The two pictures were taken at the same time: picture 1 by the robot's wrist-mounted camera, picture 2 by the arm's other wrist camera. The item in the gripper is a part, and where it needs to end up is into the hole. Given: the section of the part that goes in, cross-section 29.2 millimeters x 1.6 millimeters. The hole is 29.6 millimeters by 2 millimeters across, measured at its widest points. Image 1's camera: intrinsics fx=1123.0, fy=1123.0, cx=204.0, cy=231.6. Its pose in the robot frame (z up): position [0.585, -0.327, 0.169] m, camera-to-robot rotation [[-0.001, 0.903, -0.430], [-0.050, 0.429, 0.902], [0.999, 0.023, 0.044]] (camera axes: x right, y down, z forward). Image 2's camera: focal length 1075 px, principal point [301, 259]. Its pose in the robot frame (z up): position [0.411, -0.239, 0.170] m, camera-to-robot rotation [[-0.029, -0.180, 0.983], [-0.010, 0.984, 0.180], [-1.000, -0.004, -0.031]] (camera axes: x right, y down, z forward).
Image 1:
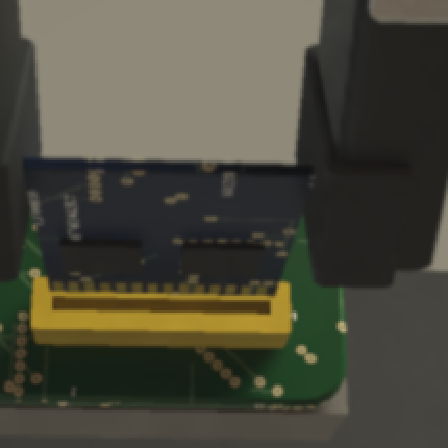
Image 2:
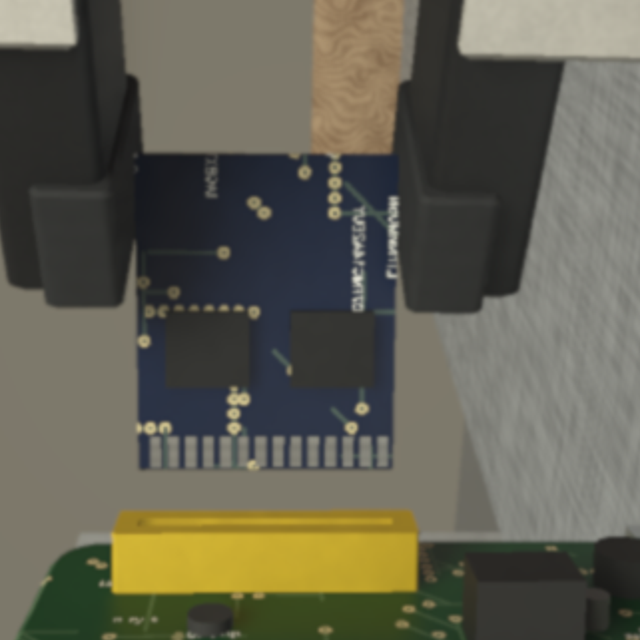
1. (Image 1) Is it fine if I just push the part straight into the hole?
Yes. It's lined up and straight, so guide it straight in.
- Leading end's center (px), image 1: [163, 288]
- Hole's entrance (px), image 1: [161, 305]
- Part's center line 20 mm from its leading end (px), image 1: [166, 229]
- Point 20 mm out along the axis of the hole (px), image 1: [164, 250]
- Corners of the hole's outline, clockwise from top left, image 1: [52, 296], [270, 300], [271, 314], [51, 310]
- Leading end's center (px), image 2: [266, 467]
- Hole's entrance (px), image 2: [266, 521]
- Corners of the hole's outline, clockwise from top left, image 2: [139, 518], [392, 517], [394, 524], [137, 525]
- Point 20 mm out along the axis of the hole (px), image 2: [267, 353]
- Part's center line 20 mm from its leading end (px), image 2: [266, 297]
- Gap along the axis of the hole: 6.5 mm
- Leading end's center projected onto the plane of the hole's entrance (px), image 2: [265, 521]
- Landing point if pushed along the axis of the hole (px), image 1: [162, 305]
